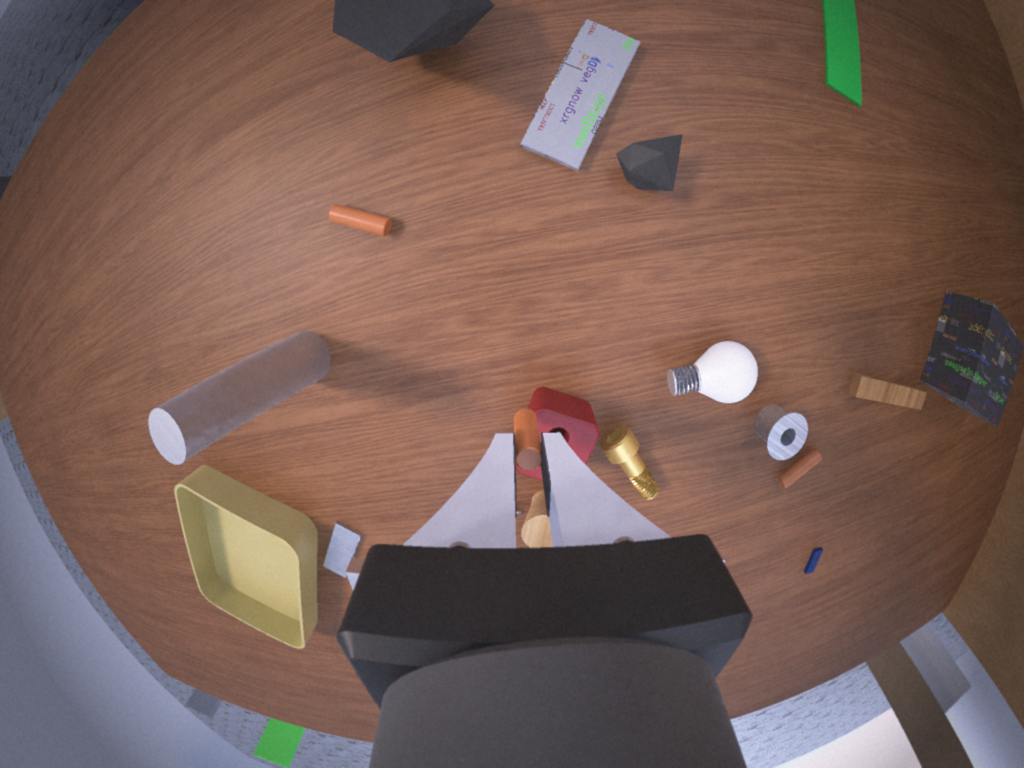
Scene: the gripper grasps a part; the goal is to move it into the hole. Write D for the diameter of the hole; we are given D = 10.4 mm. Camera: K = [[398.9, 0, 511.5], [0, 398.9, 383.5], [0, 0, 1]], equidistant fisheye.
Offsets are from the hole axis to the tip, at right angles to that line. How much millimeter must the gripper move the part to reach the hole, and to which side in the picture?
14.2 mm to the right
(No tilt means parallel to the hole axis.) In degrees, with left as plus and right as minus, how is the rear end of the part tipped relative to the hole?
-4°
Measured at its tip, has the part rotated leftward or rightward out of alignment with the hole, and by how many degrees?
Leftward, 4°
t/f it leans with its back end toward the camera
false
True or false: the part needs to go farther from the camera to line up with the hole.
True
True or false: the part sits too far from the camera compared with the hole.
False
